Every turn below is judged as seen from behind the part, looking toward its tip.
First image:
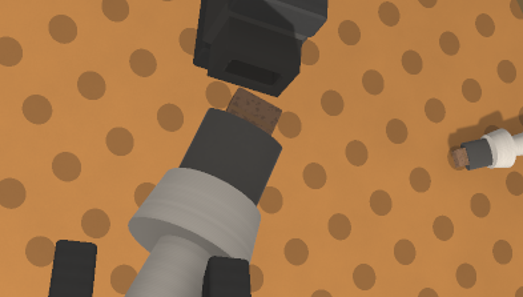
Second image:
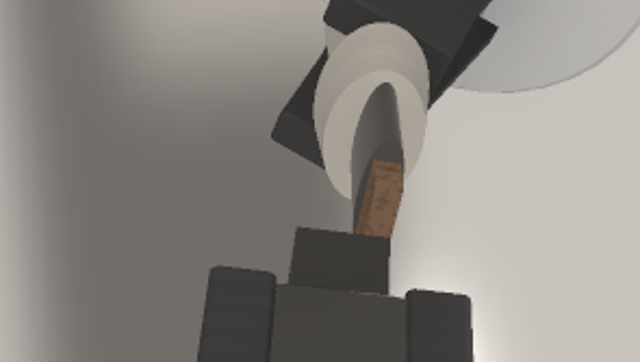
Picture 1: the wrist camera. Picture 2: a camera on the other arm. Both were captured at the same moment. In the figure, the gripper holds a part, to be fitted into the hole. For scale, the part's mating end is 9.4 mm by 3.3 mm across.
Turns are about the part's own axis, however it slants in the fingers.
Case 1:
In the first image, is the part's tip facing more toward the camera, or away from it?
Away
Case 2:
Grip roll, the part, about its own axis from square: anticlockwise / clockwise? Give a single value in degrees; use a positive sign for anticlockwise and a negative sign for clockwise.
-8.8
